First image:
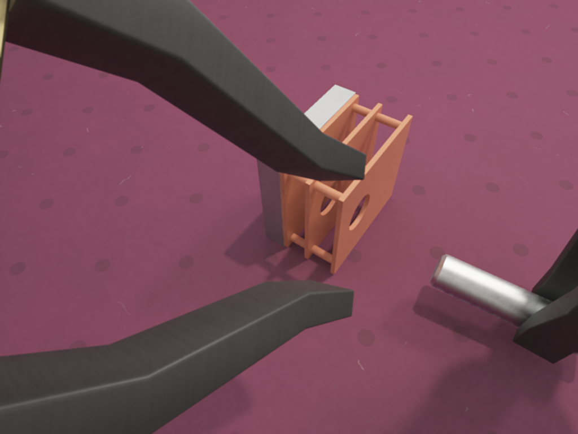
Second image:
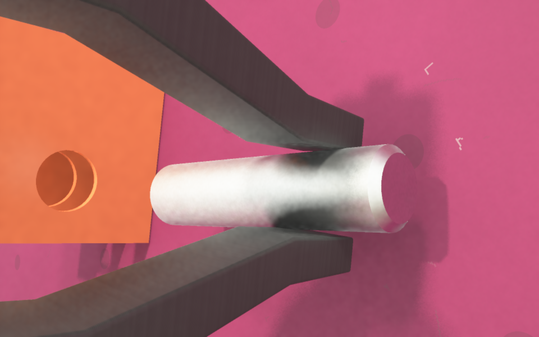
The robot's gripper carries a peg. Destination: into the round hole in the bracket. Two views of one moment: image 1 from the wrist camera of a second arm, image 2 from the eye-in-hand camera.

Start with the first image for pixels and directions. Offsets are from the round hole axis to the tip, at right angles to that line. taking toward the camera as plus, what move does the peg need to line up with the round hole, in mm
+11.1 mm
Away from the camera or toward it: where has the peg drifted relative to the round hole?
Away from it
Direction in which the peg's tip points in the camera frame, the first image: [-0.87, -0.41, 0.27]
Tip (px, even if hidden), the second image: [172, 194]
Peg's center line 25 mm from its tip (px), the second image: [223, 193]
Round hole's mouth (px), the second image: [67, 180]
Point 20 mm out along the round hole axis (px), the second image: [90, 184]
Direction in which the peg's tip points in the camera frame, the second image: [-0.73, 0.05, 0.69]
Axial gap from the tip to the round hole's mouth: 50.4 mm
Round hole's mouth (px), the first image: [359, 212]
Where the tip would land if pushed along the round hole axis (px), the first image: [356, 227]
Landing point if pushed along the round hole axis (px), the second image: [102, 184]
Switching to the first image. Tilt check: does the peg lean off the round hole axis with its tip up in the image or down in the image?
Down
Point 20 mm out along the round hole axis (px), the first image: [391, 228]
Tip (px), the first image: [435, 268]
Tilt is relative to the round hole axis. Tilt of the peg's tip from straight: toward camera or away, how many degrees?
Toward, 6°
